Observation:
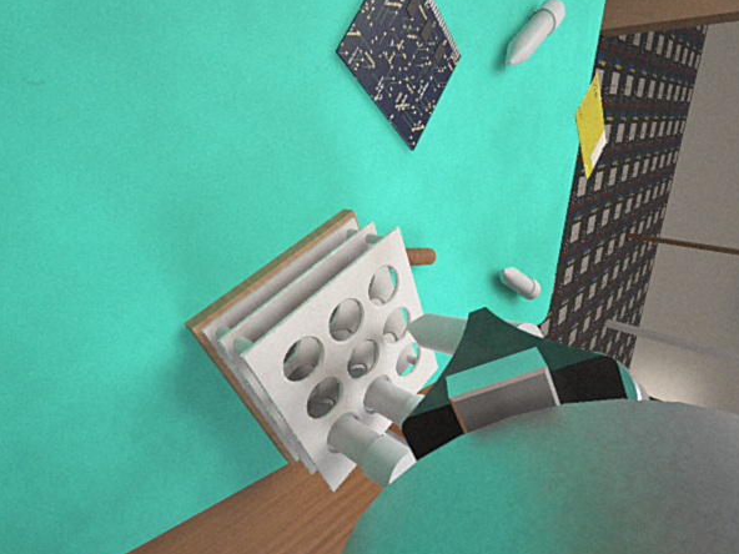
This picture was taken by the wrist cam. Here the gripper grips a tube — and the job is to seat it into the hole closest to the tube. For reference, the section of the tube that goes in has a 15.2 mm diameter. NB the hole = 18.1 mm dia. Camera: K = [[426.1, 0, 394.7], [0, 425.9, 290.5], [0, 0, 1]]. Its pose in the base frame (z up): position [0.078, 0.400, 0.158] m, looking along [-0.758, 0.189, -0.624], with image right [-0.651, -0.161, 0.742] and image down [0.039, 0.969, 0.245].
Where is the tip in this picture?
(409, 326)

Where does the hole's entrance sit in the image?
(397, 326)

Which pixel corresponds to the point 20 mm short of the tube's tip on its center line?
(438, 332)

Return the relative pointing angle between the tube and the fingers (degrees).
39

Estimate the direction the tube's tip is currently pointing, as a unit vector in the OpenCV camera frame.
[-0.55, -0.05, 0.83]

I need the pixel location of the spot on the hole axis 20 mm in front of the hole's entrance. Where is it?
(431, 339)

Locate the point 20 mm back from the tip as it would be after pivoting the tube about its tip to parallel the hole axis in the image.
(446, 341)

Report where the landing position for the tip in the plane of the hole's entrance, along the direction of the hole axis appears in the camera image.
(393, 320)

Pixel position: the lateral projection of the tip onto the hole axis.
(413, 332)

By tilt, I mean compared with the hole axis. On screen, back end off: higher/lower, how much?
Higher, 5°

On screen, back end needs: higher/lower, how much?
Lower, 5°

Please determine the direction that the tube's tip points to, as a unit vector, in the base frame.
[-0.27, 0.20, -0.94]

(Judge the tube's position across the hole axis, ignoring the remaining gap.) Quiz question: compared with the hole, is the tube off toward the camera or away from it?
Toward it

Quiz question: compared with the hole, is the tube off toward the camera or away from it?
Toward it

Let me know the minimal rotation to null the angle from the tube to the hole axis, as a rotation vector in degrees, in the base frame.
[-11, -16, 0]

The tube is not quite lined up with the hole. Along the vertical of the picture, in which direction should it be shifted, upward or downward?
Downward

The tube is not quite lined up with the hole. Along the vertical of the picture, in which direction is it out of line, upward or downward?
Upward

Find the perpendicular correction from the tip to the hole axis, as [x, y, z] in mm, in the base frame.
[-3.7, 3.3, 0.0]

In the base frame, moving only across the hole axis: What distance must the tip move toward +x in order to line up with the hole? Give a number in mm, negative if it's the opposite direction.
-3.7

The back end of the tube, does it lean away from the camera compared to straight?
No

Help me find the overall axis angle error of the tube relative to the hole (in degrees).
20
